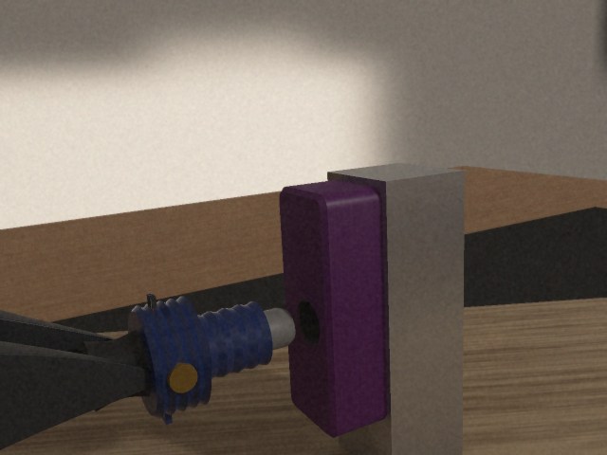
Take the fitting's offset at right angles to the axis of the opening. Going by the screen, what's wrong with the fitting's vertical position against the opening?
It's high
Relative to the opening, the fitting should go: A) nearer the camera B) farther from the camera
A
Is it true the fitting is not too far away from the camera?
No
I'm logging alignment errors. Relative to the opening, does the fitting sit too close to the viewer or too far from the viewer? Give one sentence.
It sits too far from the viewer.
